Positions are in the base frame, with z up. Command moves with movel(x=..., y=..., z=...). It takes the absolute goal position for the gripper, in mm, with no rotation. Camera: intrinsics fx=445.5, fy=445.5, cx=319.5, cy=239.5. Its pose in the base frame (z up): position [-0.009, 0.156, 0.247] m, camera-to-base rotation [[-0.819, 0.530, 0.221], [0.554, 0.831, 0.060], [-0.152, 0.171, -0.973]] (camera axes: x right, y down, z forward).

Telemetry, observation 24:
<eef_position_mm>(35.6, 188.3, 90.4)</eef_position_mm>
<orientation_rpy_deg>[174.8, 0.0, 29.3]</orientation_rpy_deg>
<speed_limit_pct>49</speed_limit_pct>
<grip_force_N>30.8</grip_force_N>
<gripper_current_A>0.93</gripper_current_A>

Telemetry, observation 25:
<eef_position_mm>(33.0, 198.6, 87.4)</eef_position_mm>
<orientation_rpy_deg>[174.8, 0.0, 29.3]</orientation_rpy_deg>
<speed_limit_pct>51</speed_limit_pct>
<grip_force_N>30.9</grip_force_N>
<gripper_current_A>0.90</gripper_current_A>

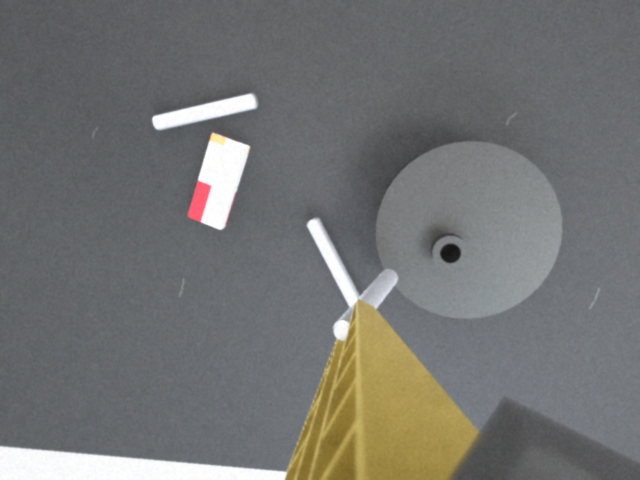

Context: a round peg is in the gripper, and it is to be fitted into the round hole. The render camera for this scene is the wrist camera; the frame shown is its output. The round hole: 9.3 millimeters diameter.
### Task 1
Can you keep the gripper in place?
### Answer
movel(x=33.0, y=198.6, z=87.4)
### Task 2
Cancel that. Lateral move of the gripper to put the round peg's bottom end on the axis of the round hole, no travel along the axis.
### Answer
movel(x=4.1, y=204.0, z=87.4)
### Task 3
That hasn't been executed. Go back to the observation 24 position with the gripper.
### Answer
movel(x=35.6, y=188.3, z=90.4)
